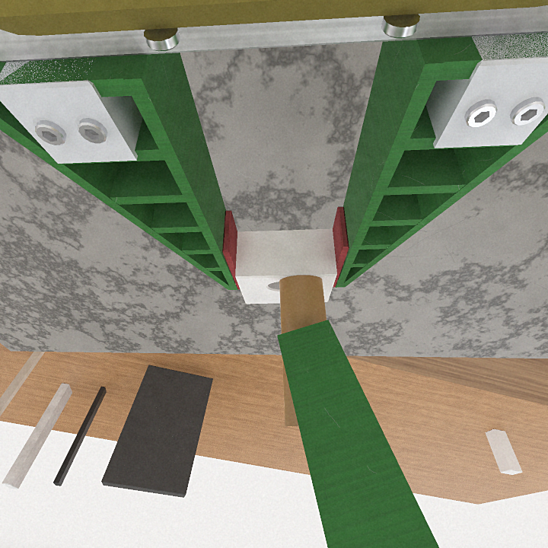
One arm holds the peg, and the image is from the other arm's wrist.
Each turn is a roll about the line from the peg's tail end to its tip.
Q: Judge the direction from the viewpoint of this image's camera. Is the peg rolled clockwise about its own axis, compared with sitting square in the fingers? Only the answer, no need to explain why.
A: yes

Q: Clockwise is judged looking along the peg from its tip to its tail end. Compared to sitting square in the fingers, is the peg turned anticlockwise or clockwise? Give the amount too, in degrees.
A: anticlockwise, 6.3 degrees

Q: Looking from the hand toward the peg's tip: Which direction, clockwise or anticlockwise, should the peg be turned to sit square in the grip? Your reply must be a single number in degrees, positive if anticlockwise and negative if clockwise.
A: +6.3
